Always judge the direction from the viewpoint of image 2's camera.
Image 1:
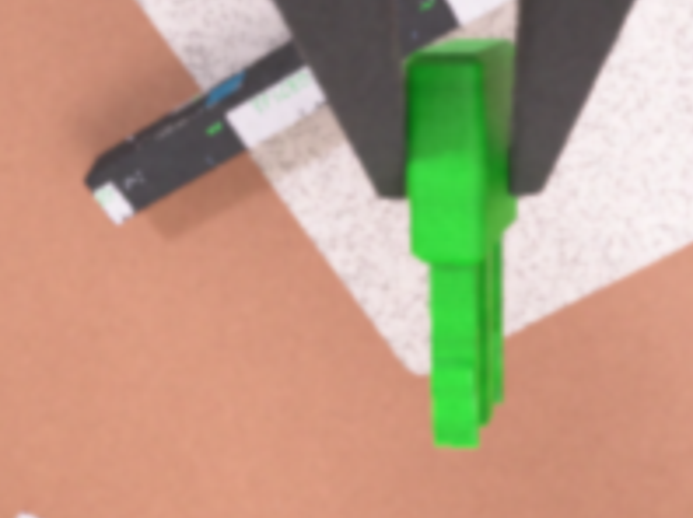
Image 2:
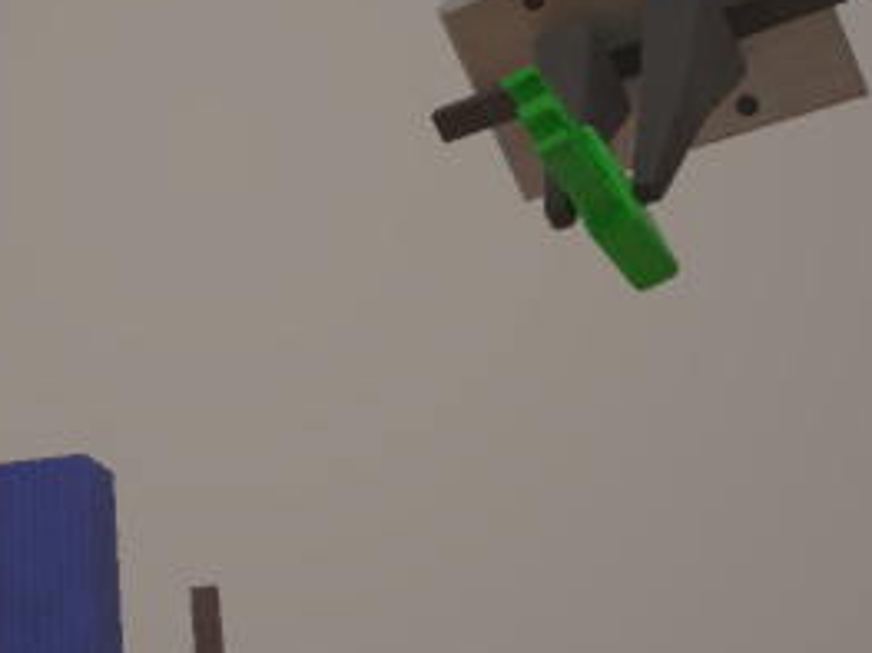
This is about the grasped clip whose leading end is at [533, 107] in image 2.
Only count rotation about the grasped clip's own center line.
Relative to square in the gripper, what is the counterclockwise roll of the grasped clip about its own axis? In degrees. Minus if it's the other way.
13
